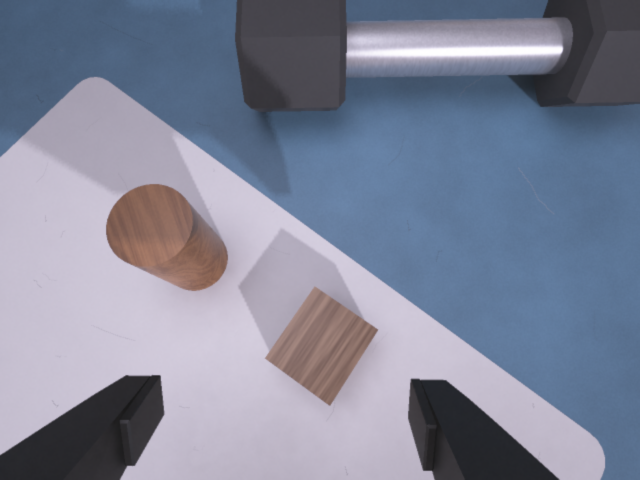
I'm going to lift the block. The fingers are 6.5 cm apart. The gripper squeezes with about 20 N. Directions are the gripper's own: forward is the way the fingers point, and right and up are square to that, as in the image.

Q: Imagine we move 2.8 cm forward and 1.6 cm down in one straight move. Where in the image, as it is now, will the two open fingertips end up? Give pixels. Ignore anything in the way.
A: (198, 385) and (390, 388)

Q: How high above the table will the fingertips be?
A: 4.1 cm

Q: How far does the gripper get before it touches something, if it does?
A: All the way

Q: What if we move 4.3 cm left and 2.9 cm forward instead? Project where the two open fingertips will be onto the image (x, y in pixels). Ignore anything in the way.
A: (68, 339) and (262, 342)

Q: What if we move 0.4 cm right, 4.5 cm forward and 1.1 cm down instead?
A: (222, 347) and (395, 349)
